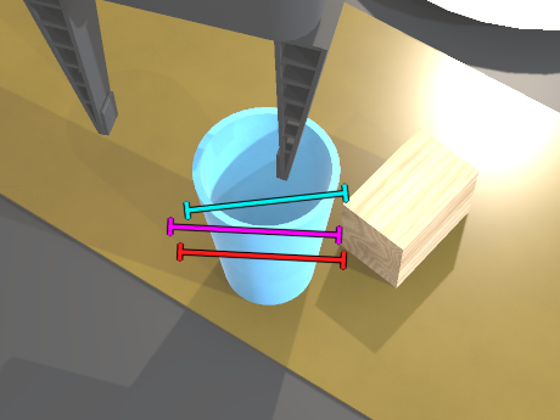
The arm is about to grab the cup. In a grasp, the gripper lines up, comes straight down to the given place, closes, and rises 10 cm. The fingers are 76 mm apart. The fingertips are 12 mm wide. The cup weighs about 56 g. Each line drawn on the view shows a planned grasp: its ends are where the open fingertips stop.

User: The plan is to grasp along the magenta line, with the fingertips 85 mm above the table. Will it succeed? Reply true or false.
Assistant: false
